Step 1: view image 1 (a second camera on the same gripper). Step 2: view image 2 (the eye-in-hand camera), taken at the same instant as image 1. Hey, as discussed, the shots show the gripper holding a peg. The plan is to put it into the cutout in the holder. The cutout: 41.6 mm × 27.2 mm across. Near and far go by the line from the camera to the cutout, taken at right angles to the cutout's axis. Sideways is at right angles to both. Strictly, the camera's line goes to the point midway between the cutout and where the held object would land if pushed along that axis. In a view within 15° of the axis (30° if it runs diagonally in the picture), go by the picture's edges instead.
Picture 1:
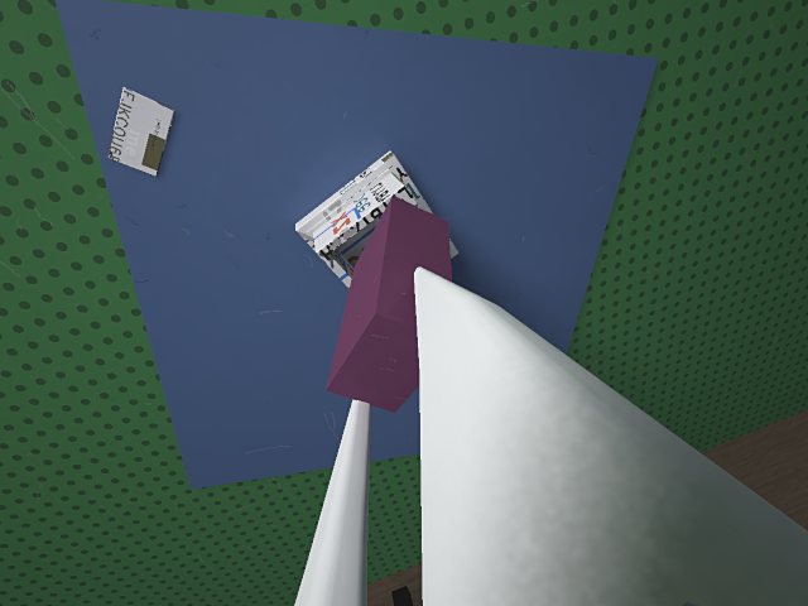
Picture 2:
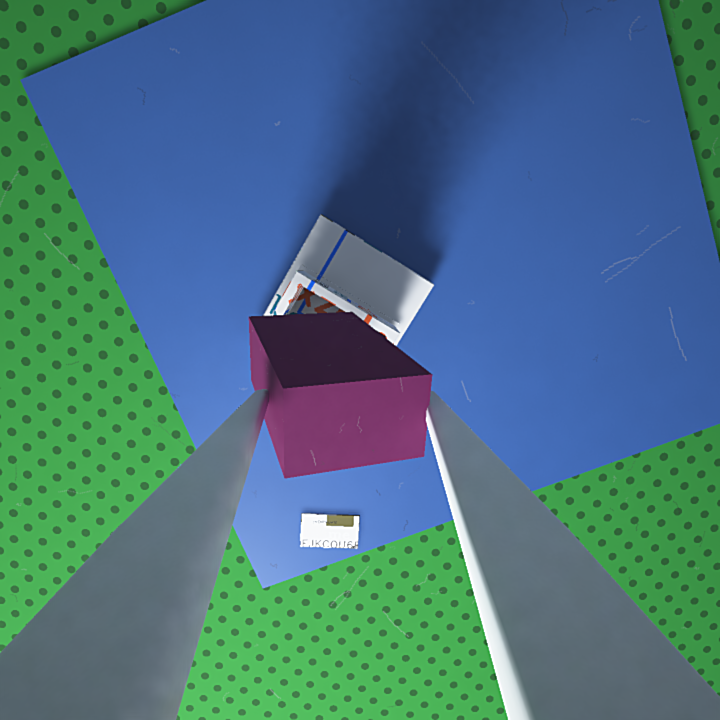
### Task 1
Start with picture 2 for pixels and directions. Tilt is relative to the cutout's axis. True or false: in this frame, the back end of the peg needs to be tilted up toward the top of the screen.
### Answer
True

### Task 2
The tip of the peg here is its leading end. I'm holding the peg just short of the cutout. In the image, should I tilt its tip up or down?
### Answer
Down

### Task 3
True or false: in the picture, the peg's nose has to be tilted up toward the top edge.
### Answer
False

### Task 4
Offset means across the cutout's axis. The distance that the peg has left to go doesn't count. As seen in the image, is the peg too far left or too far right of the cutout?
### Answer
Too far left

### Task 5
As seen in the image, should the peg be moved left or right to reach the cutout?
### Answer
Right

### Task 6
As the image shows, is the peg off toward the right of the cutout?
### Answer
No

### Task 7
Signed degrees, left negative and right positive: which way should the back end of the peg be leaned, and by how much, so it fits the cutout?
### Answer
-18°

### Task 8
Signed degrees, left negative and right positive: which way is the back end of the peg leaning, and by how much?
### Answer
+18°

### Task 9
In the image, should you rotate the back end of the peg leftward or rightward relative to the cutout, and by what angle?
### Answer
Leftward, 18°

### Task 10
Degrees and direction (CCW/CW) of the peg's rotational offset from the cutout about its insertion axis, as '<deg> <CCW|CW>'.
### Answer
30 CCW

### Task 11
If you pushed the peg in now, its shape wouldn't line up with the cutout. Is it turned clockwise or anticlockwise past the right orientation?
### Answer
It's turned anticlockwise past it.

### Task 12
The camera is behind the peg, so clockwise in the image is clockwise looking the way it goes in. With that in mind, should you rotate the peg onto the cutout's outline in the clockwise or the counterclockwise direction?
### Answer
Rotate it in the clockwise direction.
